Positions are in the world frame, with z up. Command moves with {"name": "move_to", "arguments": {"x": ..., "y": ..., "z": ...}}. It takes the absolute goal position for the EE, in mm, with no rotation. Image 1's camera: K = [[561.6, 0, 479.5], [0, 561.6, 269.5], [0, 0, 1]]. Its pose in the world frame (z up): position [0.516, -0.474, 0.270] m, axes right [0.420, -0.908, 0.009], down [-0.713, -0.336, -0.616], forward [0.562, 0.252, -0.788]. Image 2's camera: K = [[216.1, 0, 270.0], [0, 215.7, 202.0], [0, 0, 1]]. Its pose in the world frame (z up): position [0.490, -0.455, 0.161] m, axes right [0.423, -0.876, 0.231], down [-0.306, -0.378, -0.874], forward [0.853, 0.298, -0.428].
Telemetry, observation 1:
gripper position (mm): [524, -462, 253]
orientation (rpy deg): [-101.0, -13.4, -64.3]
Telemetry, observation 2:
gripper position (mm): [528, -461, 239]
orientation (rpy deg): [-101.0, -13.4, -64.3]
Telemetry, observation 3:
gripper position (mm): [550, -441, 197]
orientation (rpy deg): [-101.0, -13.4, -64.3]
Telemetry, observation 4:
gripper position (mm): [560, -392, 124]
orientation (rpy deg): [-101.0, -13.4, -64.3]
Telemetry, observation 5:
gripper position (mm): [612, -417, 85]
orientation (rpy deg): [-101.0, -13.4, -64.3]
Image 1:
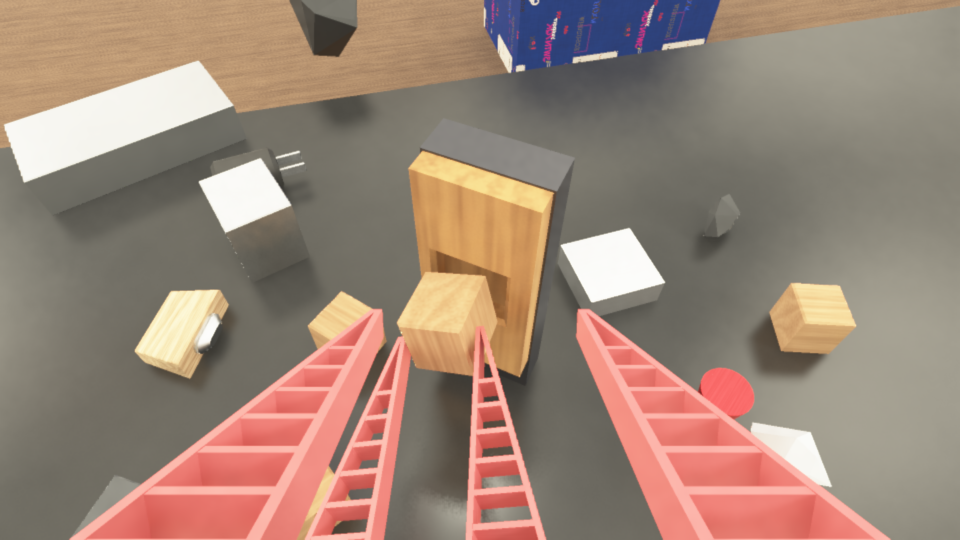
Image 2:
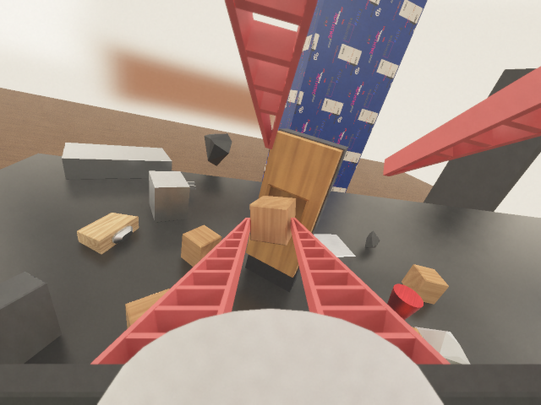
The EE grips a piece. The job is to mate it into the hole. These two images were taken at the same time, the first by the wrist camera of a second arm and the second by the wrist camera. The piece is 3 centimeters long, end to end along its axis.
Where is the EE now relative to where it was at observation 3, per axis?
[62, 24, -112]
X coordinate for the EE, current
612
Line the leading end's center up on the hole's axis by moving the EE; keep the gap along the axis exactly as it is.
{"name": "move_to", "arguments": {"x": 612, "y": -418, "z": 85}}
